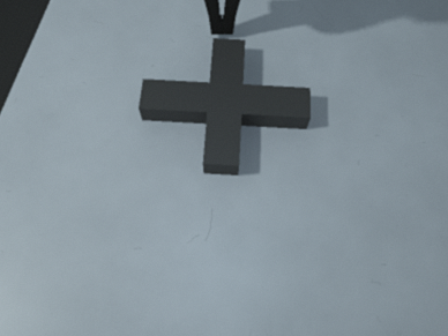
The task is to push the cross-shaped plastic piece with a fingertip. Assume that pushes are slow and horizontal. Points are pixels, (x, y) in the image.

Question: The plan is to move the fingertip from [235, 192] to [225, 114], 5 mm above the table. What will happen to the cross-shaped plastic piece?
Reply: It slides along with almost no turn.

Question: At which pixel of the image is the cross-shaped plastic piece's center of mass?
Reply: [225, 104]

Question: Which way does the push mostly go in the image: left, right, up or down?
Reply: up
